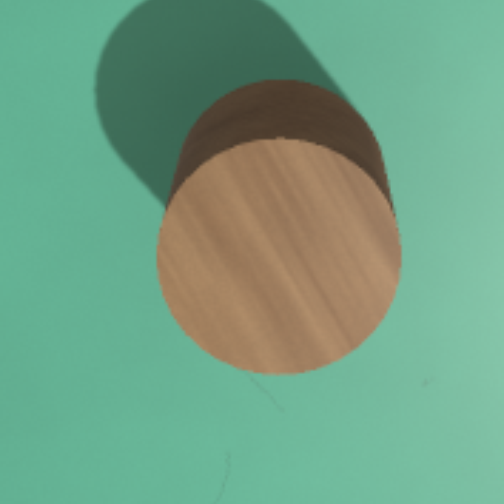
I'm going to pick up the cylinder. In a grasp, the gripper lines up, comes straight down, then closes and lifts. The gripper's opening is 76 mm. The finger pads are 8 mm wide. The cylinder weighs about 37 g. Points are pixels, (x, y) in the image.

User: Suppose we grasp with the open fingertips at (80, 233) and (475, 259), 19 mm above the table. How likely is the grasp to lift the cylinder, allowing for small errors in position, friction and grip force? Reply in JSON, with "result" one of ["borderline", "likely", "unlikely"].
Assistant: {"result": "likely"}
